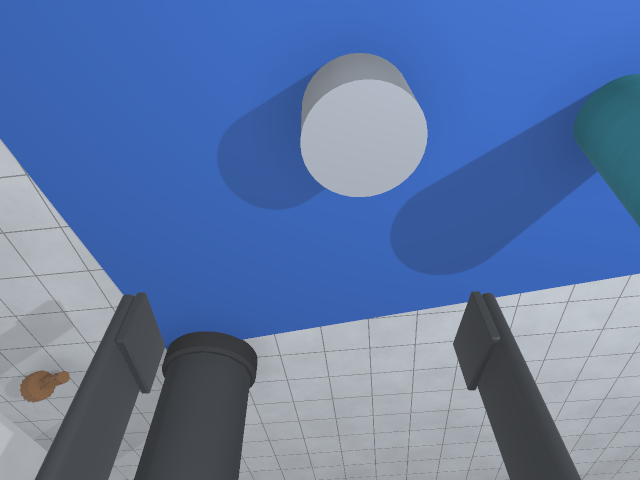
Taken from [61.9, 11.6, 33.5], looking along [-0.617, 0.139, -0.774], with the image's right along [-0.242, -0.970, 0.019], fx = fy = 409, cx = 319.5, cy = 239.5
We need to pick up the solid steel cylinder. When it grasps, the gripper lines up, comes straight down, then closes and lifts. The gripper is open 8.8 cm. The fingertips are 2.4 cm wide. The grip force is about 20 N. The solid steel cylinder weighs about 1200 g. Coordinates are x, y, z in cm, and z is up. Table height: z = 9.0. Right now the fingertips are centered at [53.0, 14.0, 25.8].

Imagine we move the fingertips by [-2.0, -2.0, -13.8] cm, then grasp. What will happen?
It's held firmly, and lifts cleanly.

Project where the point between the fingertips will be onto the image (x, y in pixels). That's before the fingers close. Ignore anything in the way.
[353, 147]
